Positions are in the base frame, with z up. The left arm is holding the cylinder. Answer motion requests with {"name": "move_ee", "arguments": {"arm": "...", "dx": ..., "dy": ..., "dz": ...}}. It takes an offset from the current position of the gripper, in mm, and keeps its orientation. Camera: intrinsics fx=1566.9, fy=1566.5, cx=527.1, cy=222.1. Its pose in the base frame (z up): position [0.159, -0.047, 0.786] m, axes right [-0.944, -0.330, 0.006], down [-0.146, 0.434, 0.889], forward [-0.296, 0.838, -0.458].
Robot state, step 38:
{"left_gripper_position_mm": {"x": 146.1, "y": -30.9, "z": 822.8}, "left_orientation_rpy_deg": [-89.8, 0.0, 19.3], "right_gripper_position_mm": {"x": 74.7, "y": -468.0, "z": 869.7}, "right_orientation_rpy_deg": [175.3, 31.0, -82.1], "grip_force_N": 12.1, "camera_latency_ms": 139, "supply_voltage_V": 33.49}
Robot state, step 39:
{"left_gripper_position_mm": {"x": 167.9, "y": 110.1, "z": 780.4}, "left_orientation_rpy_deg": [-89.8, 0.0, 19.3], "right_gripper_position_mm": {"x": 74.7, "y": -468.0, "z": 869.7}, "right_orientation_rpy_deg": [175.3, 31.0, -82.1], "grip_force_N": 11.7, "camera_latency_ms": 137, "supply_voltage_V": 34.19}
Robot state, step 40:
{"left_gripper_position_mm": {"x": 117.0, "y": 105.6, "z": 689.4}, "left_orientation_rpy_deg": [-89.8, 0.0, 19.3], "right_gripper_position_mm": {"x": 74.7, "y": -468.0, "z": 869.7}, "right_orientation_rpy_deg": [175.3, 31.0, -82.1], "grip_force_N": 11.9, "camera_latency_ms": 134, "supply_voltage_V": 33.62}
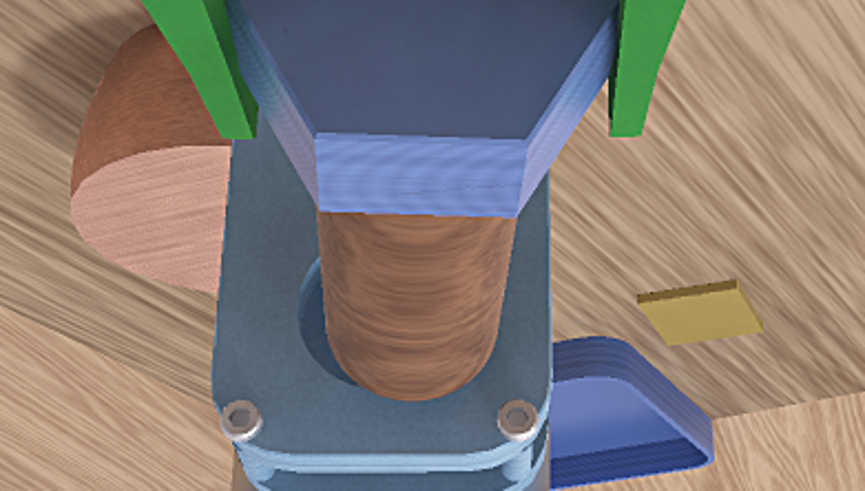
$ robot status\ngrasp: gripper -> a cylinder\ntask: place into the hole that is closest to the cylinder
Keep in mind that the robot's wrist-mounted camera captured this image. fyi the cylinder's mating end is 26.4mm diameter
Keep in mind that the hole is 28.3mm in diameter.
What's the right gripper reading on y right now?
-468.0 mm
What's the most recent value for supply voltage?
33.62 V
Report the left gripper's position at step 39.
{"x": 167.9, "y": 110.1, "z": 780.4}
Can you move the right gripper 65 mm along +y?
{"name": "move_ee", "arguments": {"arm": "right", "dx": 0.0, "dy": 65.0, "dz": 0.0}}
